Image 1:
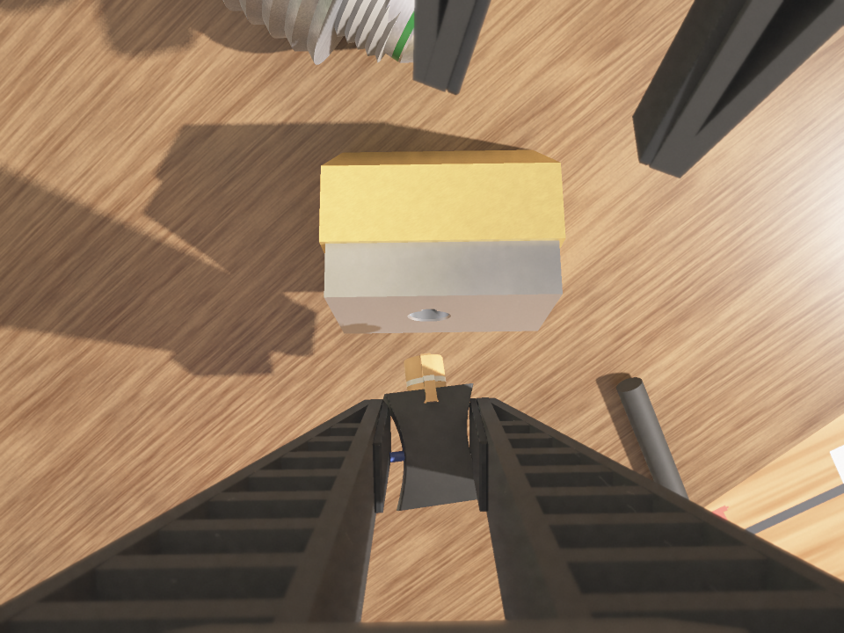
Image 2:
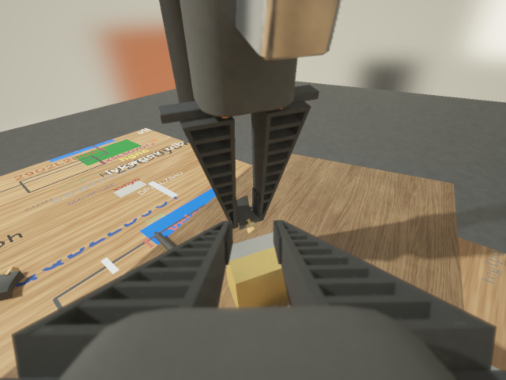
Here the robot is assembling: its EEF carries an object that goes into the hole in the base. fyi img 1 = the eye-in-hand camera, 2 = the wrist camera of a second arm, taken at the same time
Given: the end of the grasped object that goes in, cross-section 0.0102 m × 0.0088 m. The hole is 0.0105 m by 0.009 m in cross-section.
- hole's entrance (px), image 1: x=429, y=316
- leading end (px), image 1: x=422, y=358
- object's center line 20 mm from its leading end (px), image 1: x=435, y=447
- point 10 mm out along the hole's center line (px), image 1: x=429, y=359
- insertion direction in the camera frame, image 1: [-0.01, -0.97, 0.24]
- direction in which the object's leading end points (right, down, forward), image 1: [-0.14, -0.96, 0.24]
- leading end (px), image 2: x=253, y=231
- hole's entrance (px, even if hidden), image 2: x=255, y=242
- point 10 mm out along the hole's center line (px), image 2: x=251, y=231
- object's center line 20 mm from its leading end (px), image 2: x=243, y=212
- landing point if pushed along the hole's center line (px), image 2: x=256, y=242
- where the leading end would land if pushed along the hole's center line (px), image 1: x=422, y=316
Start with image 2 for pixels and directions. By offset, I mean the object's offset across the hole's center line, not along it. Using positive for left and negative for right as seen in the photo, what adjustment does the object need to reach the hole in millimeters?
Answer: +1 mm
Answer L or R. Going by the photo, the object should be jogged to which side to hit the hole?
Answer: L
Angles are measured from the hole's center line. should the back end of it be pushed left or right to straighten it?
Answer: right
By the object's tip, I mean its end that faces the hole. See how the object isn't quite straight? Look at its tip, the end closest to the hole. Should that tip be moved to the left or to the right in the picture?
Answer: Left
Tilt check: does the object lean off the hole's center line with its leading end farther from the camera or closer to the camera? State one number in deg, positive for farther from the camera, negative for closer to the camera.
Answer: 2
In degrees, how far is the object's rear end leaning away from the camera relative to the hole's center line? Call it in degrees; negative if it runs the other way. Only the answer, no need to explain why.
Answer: -2
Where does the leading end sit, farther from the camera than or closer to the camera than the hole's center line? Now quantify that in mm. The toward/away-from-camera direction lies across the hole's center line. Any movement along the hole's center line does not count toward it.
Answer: 1 mm farther
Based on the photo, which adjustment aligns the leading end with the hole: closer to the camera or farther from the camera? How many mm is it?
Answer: 1 mm closer
